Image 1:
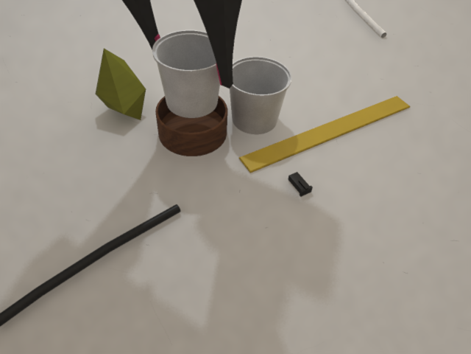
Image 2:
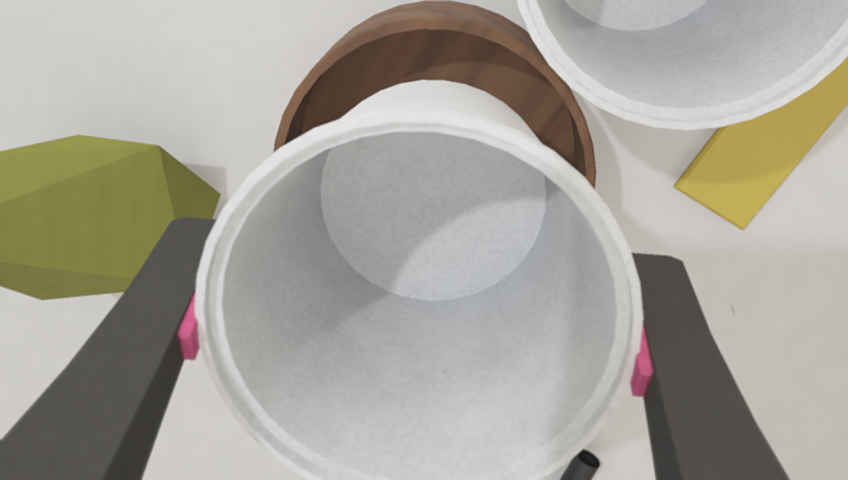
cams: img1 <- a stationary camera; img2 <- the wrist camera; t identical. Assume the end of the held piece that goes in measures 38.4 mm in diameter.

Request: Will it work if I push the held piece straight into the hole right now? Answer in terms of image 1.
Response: Yes. It's lined up and straight, so guide it straight in.
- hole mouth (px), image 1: [191, 109]
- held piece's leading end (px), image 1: [192, 101]
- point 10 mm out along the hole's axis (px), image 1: [191, 99]
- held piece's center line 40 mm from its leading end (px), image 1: [190, 54]
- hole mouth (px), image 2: [432, 184]
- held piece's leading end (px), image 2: [432, 197]
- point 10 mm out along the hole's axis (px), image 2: [430, 204]
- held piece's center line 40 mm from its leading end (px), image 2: [418, 313]
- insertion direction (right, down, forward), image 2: [0.04, -0.39, 0.92]
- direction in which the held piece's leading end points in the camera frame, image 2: [0.04, -0.39, 0.92]
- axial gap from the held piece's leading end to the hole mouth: 7.9 mm
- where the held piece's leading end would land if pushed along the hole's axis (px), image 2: [434, 182]
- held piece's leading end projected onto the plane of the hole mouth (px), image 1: [192, 109]
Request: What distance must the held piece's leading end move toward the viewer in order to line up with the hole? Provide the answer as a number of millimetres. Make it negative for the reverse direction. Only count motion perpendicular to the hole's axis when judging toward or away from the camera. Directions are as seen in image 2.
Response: -0.5
